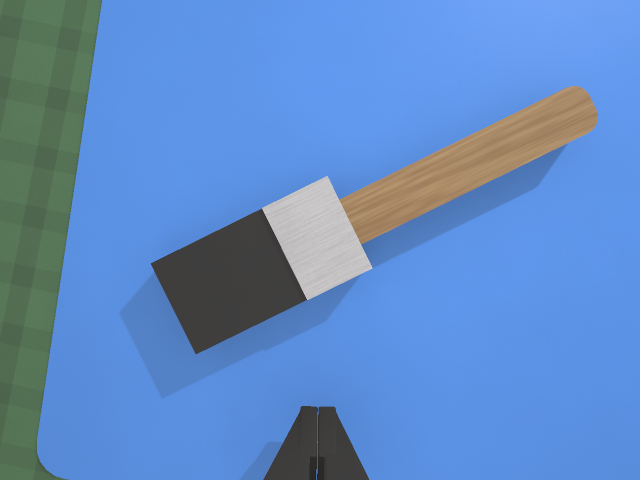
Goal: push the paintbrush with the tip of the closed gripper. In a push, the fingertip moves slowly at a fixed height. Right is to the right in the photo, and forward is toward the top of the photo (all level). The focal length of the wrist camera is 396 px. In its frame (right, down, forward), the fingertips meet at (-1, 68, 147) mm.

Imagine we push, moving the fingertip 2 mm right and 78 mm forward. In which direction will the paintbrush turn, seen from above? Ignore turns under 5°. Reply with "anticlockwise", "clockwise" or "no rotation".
clockwise
